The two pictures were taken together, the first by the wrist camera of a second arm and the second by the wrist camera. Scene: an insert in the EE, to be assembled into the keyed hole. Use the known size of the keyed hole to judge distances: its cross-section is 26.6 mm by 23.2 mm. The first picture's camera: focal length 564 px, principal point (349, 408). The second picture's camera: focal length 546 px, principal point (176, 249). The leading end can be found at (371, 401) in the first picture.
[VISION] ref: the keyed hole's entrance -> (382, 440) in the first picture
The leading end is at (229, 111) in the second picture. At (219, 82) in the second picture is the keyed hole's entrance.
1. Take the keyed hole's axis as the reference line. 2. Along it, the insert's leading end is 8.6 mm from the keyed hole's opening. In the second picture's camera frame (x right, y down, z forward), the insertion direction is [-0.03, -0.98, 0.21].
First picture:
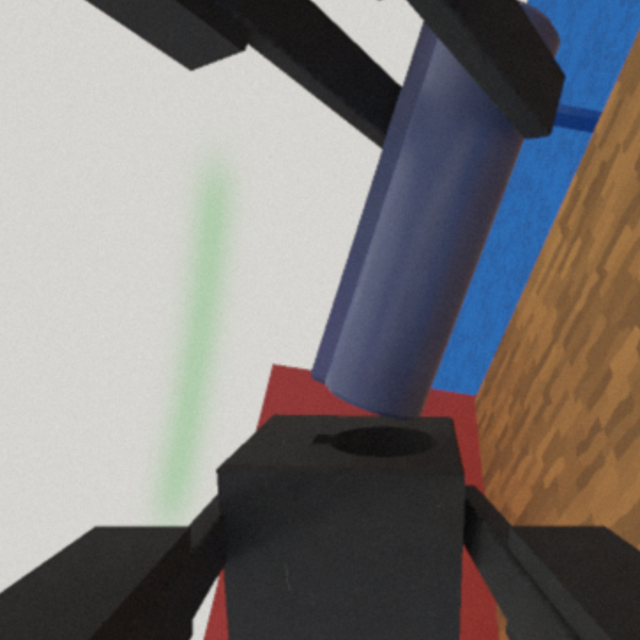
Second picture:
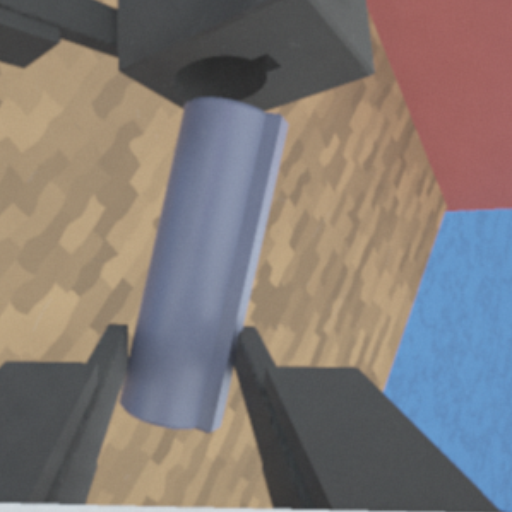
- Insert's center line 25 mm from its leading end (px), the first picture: (411, 288)
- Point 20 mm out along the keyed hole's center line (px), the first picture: (382, 348)
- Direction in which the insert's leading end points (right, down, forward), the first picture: [-0.32, 0.92, 0.23]
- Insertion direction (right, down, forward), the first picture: [0.02, 0.97, 0.23]
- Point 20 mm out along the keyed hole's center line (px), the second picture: (223, 158)
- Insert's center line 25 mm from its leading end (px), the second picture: (206, 212)
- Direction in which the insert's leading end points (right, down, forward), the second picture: [0.22, -0.98, -0.01]
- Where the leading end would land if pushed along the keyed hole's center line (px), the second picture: (227, 78)
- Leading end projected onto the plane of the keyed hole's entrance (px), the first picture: (372, 440)

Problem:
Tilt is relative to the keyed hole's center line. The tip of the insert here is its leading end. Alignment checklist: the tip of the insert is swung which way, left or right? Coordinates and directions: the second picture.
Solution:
right

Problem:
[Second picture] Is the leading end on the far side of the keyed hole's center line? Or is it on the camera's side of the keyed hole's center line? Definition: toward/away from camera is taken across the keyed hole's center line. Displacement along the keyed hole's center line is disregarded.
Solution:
Camera's side

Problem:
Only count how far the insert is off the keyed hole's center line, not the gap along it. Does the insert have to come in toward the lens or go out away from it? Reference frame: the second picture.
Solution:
out

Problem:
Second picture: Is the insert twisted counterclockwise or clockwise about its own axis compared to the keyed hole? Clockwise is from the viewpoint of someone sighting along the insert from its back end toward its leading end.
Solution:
Clockwise

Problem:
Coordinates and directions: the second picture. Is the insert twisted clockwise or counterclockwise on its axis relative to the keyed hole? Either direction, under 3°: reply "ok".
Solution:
Clockwise

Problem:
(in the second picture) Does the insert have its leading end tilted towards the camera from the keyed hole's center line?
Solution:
Yes
